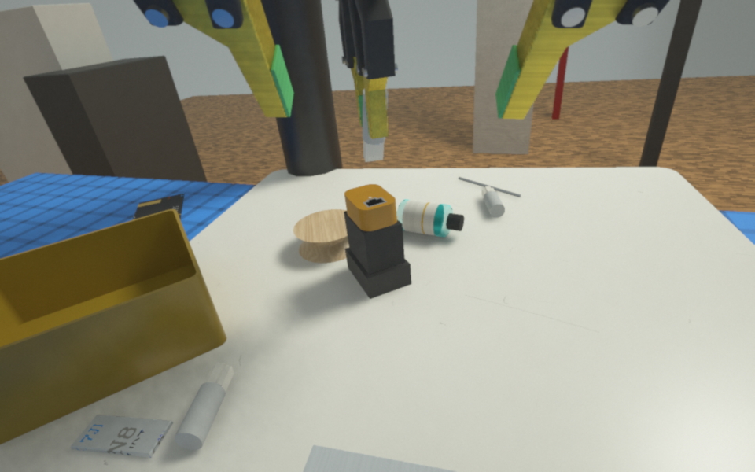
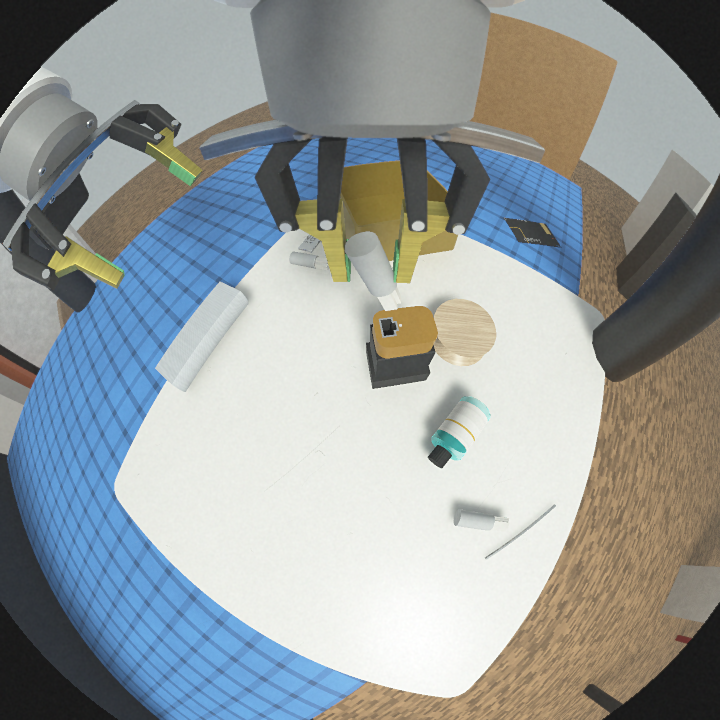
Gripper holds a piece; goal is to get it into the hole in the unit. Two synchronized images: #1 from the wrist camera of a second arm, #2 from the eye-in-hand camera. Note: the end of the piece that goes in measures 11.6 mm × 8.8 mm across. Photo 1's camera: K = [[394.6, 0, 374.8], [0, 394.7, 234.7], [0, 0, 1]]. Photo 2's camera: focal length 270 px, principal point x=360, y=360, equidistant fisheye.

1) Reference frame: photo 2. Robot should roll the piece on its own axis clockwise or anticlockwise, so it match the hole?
anticlockwise

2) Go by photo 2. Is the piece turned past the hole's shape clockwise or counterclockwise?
clockwise

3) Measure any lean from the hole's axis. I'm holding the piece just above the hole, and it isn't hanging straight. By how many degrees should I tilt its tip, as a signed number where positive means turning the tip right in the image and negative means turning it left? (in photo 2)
-19°

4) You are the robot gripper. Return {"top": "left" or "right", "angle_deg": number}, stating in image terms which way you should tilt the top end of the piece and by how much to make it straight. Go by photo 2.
{"top": "right", "angle_deg": 19}

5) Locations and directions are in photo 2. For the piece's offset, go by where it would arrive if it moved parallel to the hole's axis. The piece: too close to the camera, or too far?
Too close

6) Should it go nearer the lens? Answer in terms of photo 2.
No

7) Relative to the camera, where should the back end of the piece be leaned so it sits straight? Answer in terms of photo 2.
Away from the camera

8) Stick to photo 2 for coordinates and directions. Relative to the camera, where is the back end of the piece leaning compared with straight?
Toward the camera
